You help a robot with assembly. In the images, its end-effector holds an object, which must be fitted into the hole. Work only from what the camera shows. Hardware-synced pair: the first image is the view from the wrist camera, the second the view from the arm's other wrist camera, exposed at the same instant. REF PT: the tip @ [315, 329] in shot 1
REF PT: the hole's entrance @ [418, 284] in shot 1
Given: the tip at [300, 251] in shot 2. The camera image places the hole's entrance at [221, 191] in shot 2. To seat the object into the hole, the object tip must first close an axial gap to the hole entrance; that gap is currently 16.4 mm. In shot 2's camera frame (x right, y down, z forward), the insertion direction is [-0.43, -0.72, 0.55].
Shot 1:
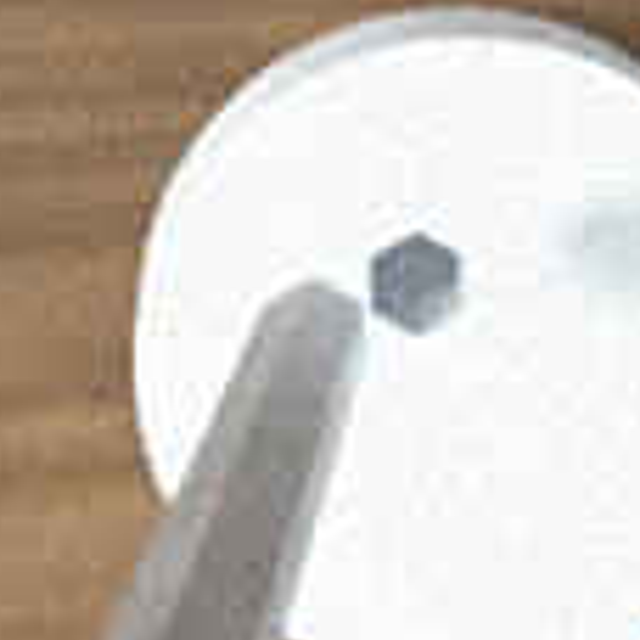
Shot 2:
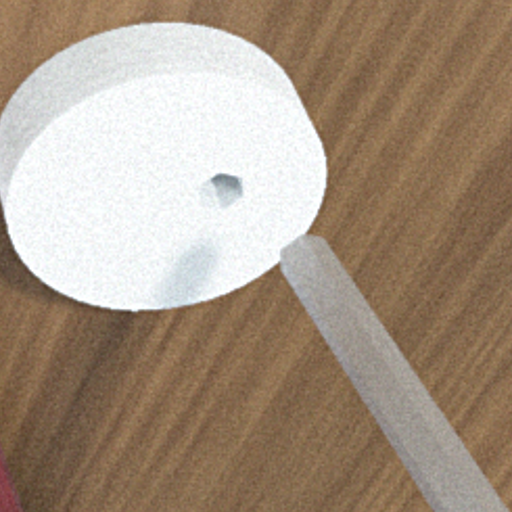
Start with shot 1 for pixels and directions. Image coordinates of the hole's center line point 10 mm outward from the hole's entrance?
[428, 335]
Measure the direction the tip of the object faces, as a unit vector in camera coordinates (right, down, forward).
[0.19, -0.02, 0.98]
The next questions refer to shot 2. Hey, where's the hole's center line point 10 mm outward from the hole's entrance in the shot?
[244, 247]
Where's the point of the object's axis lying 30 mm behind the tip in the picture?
[421, 436]
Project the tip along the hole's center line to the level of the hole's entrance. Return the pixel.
[259, 158]
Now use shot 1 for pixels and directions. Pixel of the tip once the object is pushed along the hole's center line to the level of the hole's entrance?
[308, 247]
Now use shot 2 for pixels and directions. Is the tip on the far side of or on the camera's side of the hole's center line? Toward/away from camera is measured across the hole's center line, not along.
Camera's side
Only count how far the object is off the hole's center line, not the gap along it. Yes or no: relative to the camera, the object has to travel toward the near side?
No
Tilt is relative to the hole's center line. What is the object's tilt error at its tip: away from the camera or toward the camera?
The tip is off by 2° away from the camera.
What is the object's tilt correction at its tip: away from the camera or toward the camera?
The tip needs 2° toward the camera.
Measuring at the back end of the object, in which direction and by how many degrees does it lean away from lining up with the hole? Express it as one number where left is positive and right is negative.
-7°
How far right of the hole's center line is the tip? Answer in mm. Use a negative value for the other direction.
5.7
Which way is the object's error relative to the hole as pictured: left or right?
Right
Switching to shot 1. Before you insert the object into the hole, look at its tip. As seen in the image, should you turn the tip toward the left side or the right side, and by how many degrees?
The left side, 6 degrees
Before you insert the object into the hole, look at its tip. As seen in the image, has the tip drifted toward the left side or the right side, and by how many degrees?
The right side, 6 degrees
